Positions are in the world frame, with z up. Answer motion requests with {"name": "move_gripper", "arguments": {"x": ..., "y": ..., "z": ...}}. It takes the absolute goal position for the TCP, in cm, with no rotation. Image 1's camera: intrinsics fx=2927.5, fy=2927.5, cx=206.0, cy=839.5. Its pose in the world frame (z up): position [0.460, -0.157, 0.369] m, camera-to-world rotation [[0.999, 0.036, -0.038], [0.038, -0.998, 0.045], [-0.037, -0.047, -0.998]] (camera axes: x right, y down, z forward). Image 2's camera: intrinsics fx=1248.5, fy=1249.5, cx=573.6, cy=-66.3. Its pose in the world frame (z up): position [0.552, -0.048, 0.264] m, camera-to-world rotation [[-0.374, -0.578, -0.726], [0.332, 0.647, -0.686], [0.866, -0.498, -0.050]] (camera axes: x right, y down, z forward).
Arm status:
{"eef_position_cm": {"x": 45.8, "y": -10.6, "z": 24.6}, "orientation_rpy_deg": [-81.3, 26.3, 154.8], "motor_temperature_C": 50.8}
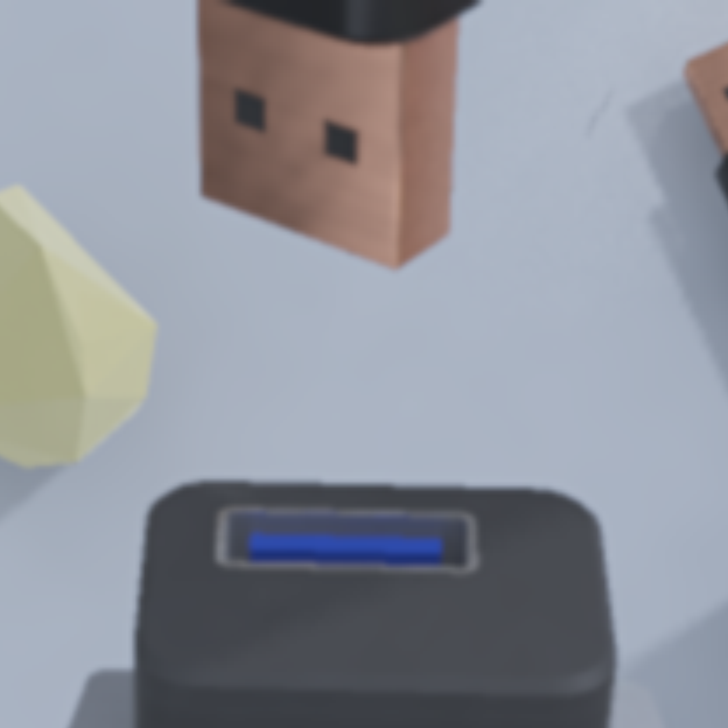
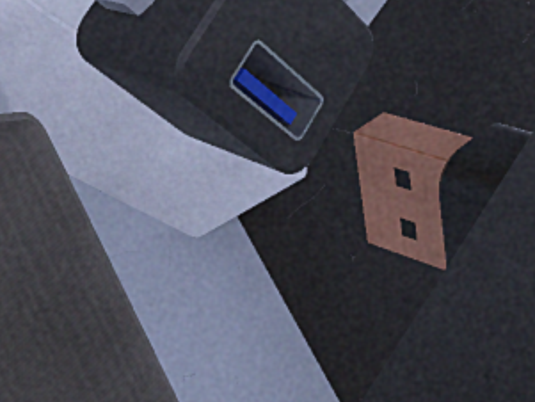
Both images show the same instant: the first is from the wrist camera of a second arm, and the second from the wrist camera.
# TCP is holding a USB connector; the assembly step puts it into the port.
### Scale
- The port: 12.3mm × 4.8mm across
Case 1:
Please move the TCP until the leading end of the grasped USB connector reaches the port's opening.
{"name": "move_gripper", "arguments": {"x": 46.0, "y": -12.0, "z": 23.9}}
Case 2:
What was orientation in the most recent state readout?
[-81.3, 26.3, 154.8]
